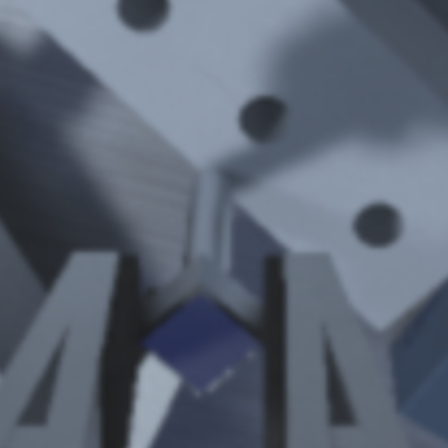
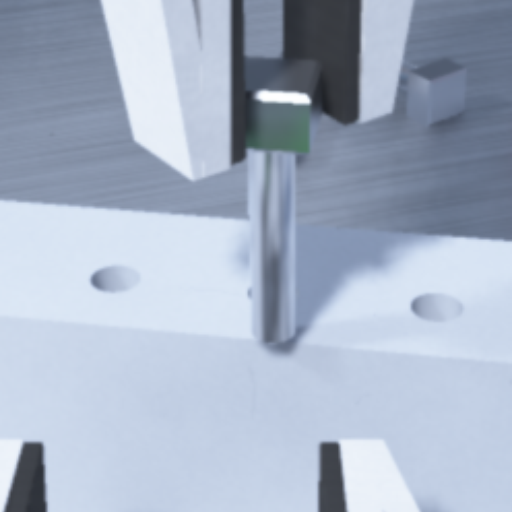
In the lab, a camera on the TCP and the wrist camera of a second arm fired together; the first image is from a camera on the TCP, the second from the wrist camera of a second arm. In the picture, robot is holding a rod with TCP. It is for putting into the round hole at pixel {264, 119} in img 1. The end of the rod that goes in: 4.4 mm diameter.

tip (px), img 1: (211, 190)
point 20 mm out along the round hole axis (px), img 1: (263, 214)
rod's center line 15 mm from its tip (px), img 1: (206, 264)
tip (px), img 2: (273, 332)
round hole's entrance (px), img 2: (273, 292)
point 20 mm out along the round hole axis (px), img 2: (272, 123)
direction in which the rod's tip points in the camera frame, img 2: [0.01, 0.87, 0.50]
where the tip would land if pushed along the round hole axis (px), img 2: (273, 342)
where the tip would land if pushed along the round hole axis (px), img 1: (212, 184)

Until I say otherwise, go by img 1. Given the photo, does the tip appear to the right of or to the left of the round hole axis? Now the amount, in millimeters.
left, 5.1 mm

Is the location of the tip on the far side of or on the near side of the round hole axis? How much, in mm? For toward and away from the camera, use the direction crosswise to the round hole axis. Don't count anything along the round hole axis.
far side, 7.7 mm

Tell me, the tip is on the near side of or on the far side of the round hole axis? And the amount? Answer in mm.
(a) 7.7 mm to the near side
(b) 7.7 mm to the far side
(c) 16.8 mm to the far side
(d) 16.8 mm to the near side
b
